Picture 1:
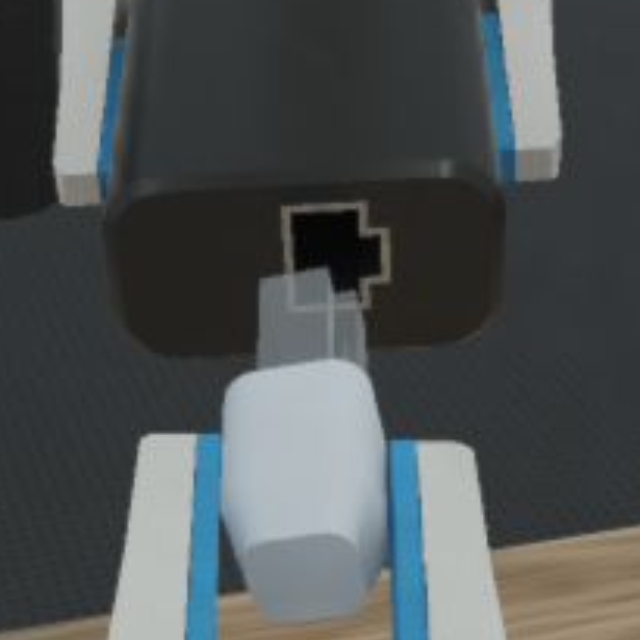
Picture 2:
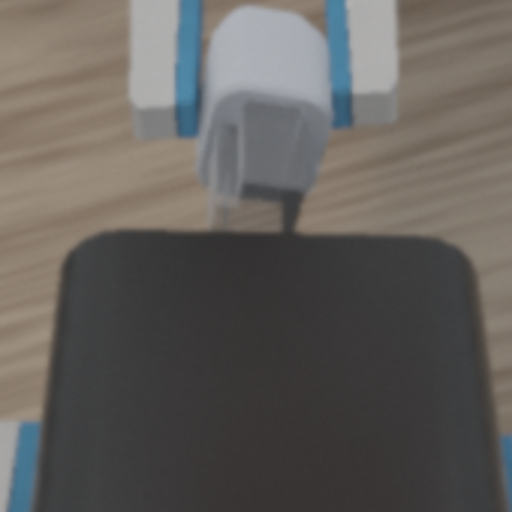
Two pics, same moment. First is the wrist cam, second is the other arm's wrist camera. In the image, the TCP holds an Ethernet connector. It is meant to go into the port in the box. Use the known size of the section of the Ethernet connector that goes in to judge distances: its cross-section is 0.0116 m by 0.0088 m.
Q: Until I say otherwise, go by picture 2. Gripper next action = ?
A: Roll the Ethernet connector 9 degrees clockwise, as seen from its back end. Move the Ethernet connector 2.1 mm to the left and 1.3 mm further from the camera. Then slide it straight in.

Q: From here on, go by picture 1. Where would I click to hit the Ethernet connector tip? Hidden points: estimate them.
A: [305, 317]

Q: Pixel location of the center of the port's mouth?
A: [326, 258]

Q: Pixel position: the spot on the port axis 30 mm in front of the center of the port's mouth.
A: [329, 457]

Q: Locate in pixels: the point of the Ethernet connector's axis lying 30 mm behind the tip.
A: [305, 535]

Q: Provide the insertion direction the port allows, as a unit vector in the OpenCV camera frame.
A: [0.05, -0.74, 0.67]

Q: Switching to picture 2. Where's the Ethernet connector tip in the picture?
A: [263, 231]

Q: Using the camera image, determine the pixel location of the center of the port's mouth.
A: [242, 309]

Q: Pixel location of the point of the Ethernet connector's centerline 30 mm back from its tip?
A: [263, 74]

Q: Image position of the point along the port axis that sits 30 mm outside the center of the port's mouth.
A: [243, 139]

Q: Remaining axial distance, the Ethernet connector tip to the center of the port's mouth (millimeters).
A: 11.2 mm

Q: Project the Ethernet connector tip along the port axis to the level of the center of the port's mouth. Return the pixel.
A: [263, 299]

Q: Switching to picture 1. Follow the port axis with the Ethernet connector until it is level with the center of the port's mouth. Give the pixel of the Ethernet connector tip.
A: [305, 248]
